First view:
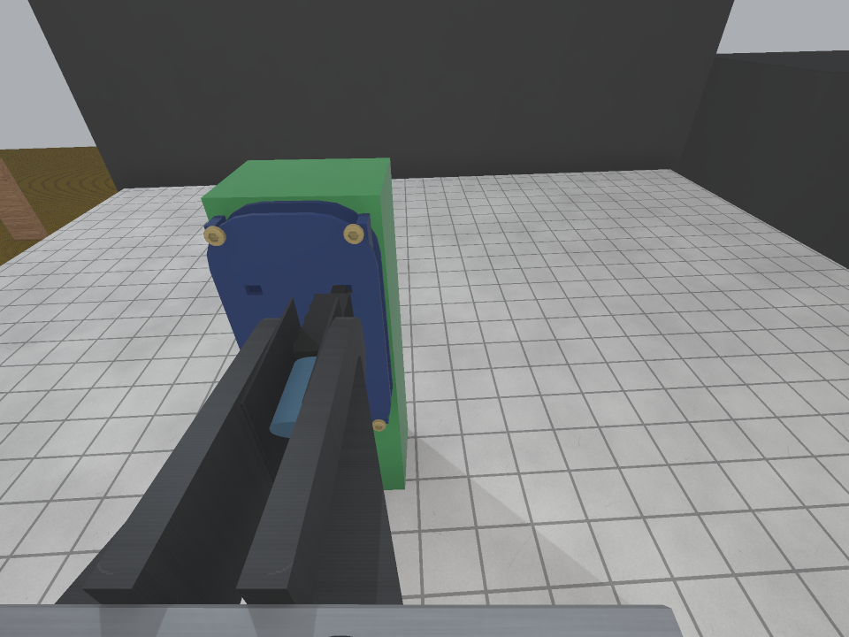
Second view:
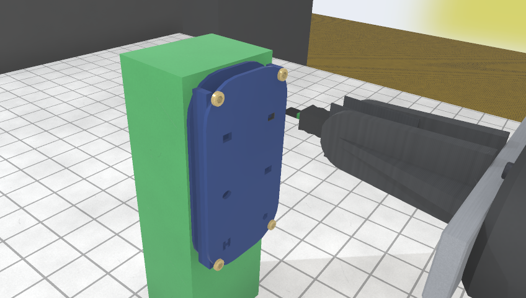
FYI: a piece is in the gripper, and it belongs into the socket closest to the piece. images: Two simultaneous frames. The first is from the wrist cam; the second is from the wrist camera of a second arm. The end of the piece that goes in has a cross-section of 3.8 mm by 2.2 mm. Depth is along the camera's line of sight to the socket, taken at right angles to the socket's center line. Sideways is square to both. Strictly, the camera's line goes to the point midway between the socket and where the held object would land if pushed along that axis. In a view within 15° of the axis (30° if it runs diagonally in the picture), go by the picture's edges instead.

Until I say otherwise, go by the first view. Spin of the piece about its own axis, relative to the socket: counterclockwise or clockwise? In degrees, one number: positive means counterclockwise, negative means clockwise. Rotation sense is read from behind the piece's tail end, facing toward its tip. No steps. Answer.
0
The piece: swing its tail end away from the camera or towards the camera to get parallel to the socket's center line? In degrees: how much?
0°
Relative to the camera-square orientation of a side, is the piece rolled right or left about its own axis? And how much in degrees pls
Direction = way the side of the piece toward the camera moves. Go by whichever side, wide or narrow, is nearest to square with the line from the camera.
left, 23°
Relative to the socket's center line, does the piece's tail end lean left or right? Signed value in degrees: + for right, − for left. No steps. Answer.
0
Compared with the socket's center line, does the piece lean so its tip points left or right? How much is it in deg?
0°
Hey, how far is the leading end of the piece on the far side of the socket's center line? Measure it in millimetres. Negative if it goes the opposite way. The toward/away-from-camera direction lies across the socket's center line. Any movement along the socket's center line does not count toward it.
-5.2
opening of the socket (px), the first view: (344, 289)
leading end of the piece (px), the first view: (340, 288)
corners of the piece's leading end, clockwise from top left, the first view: (333, 285), (346, 284), (347, 291), (334, 291)
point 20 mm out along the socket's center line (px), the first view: (332, 329)
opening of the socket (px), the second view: (271, 116)
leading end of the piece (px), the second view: (288, 110)
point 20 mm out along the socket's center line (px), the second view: (309, 131)
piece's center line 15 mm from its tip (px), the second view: (317, 121)
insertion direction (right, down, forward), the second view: [-0.77, -0.34, 0.54]
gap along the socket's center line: 8.0 mm
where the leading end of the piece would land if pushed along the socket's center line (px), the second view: (273, 105)
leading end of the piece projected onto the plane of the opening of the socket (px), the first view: (345, 273)
